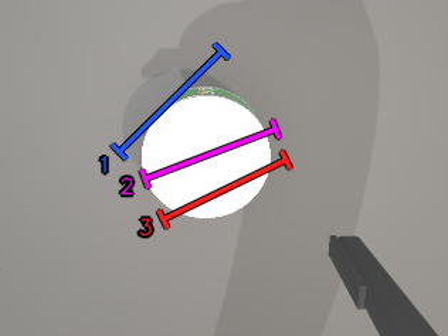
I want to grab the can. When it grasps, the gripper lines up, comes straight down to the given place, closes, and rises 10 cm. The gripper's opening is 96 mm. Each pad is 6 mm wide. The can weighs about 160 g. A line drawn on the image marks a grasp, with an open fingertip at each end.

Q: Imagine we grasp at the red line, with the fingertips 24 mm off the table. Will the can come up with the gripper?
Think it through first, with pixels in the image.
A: Open fingertips: (163, 219) and (285, 159)
Way in: clear.
The fingers overlap it by 11 mm from their tips.
They meet a corner or a slope.
That's too steep for friction to hold.
Answer: No.
